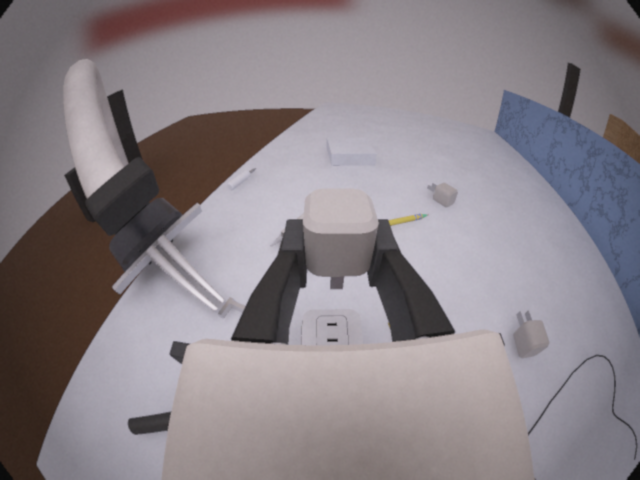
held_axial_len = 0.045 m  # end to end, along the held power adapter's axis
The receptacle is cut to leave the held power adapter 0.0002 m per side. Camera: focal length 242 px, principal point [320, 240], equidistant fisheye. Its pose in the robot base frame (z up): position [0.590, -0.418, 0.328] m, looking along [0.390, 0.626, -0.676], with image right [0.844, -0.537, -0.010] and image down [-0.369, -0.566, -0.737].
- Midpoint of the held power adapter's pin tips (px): [335, 278]
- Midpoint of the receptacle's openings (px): [332, 332]
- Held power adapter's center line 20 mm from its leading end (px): [337, 250]
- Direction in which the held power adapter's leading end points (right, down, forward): [0.01, 0.74, 0.68]
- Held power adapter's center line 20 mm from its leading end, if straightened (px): [337, 250]
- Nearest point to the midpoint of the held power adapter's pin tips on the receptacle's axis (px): [335, 278]
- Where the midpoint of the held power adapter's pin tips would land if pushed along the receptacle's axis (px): [332, 332]
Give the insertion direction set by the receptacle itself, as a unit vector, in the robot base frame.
[0.00, 0.00, -1.00]
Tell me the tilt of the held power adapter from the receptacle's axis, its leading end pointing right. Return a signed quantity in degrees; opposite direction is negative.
0.0
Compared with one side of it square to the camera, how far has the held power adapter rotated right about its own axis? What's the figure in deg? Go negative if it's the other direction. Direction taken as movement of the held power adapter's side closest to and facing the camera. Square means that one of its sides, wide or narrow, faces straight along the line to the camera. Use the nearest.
5.3
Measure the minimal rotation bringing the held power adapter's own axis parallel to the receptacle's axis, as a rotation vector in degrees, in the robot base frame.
[0, 0, 0]
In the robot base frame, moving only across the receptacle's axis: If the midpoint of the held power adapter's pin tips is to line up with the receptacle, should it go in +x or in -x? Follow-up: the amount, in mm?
0 mm
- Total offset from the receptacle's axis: 0 mm
